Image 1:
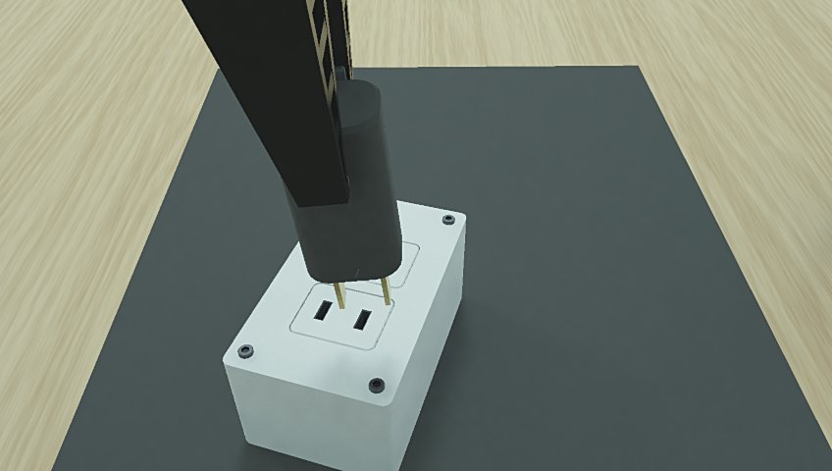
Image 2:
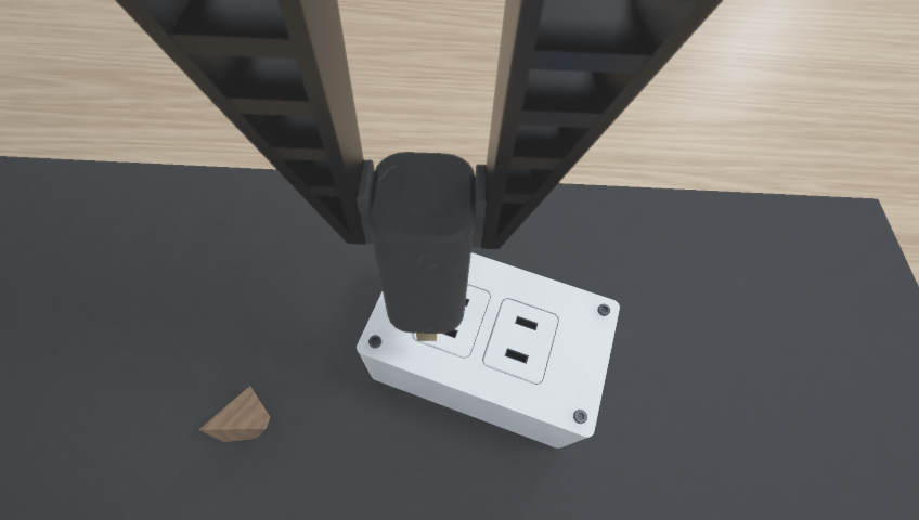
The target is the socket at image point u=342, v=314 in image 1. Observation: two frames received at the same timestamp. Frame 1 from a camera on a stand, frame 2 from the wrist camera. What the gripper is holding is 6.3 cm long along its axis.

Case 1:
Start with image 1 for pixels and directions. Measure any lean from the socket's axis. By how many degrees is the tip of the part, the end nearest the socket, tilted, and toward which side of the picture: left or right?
5.5° to the right
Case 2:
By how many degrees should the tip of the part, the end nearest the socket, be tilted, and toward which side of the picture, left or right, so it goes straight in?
5.5° to the left
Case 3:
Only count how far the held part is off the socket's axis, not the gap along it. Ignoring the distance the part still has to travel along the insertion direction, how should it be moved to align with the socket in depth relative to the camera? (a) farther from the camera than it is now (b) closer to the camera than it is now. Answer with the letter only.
a
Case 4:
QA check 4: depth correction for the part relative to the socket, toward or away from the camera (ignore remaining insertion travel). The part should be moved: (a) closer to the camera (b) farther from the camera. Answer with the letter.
b
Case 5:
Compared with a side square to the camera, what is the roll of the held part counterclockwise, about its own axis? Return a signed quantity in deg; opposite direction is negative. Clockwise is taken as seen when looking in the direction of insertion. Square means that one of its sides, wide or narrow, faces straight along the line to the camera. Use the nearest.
-11.1
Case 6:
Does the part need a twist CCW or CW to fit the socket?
It needs an 18.3° twist CW.
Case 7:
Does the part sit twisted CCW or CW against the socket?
It sits twisted 18.3° CCW.
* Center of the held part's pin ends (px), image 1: (365, 299)
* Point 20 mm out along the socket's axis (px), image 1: (337, 267)
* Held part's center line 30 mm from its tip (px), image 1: (348, 218)
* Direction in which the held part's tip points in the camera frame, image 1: [0.10, 0.74, 0.67]
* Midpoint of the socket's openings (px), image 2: (452, 314)
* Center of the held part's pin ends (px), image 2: (428, 321)
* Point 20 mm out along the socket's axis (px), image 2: (454, 293)
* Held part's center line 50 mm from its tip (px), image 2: (424, 228)
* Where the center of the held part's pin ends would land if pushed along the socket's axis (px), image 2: (428, 335)
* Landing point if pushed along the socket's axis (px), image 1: (368, 335)
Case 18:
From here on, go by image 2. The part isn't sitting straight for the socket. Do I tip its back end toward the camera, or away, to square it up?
Toward
